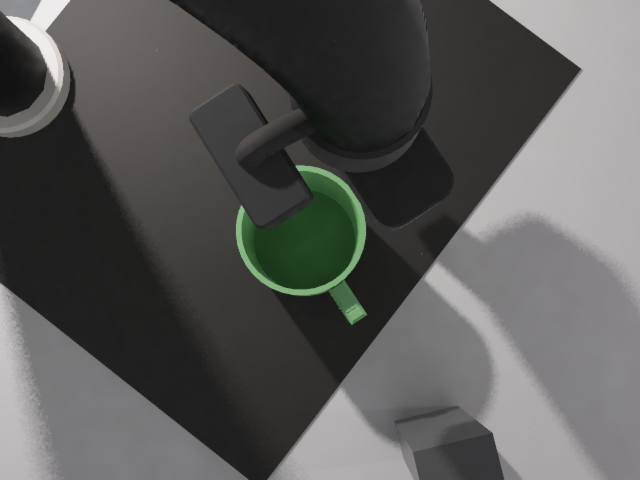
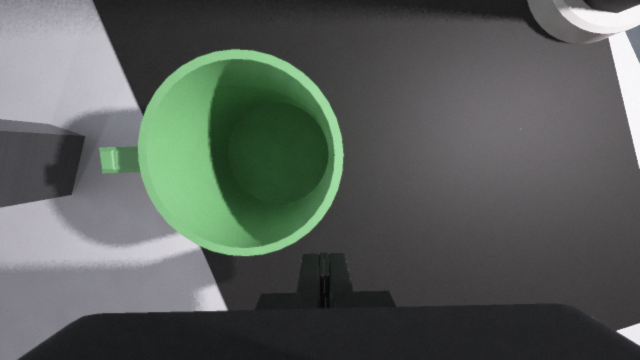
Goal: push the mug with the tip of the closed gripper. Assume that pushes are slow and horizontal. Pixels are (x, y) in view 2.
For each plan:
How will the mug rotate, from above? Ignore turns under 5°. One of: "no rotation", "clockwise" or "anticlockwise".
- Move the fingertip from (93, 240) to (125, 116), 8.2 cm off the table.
clockwise
